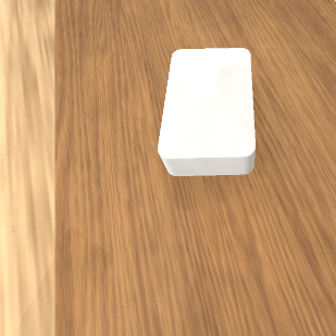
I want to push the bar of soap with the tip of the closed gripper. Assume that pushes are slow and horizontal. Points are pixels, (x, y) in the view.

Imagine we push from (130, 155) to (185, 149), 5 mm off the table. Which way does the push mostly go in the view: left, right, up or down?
right

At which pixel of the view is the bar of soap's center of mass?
(210, 107)

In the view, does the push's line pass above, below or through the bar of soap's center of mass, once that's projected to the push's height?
Below it

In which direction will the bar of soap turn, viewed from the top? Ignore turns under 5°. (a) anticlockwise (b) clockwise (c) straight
a
